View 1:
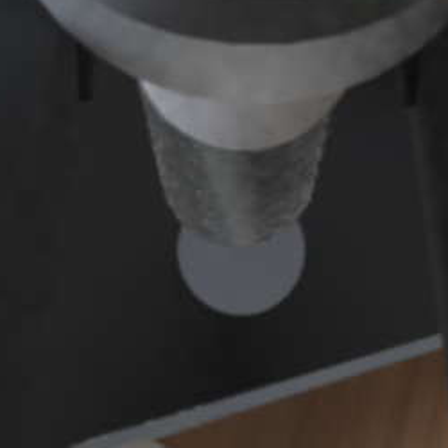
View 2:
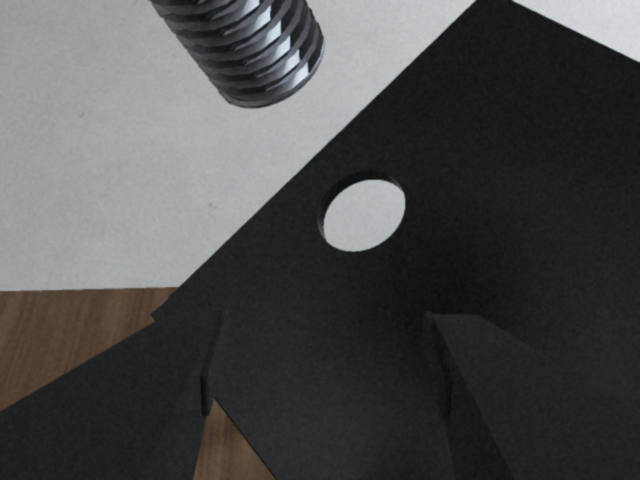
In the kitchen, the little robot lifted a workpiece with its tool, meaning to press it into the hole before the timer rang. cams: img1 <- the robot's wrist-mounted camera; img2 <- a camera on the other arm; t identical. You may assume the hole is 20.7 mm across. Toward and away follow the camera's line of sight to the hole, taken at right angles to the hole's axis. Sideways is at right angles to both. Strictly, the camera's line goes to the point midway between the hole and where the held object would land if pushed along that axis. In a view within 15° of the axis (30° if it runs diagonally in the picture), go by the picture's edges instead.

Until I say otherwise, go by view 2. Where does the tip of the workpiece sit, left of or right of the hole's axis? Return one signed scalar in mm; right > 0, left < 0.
0.9

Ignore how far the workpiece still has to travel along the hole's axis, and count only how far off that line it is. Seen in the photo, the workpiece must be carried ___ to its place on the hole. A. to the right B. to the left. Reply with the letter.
B

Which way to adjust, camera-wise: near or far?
Far.

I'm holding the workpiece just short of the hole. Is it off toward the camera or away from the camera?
It's off toward the camera.
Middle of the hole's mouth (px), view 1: [241, 246]
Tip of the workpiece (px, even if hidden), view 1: [237, 170]
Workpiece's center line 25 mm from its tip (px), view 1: [239, 130]
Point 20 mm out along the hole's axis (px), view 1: [242, 228]
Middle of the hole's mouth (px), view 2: [360, 209]
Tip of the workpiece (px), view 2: [270, 62]
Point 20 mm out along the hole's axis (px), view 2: [328, 161]
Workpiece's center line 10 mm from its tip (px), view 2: [243, 19]
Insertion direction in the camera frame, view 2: [0.36, 0.45, 0.82]
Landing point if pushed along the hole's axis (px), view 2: [369, 216]
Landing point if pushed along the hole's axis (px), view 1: [235, 228]
